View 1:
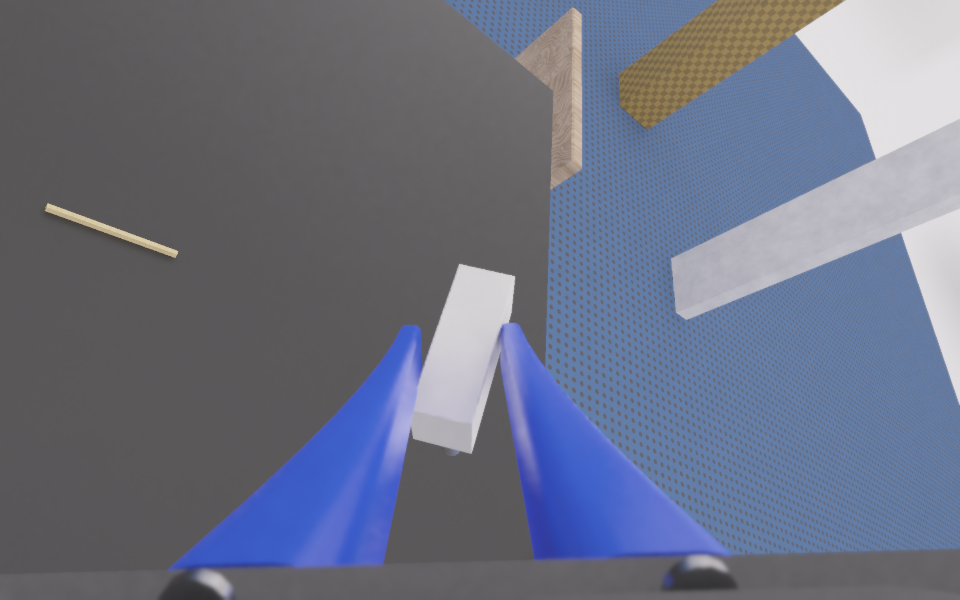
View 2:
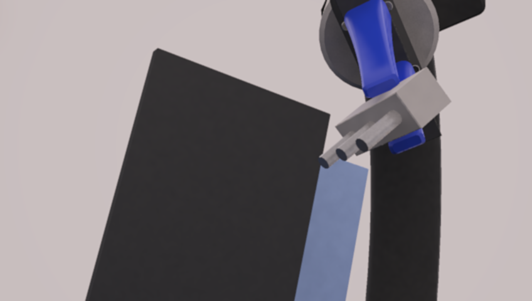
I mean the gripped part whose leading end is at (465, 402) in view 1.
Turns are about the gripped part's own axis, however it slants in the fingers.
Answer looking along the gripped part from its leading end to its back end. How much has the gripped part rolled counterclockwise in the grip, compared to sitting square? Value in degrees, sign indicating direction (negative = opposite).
16

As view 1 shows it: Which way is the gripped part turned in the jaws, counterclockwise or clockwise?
Clockwise
